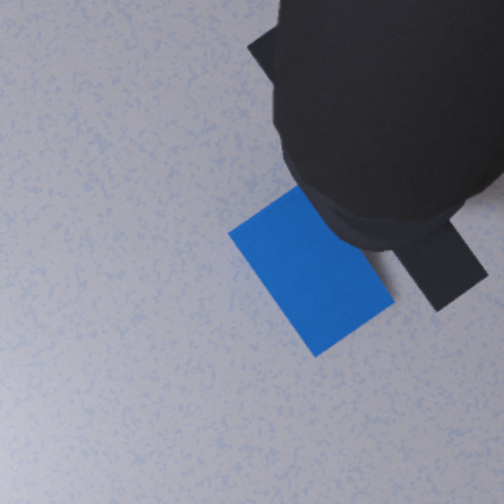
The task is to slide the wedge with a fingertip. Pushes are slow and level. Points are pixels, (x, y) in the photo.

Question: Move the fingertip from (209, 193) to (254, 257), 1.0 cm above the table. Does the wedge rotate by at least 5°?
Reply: Yes
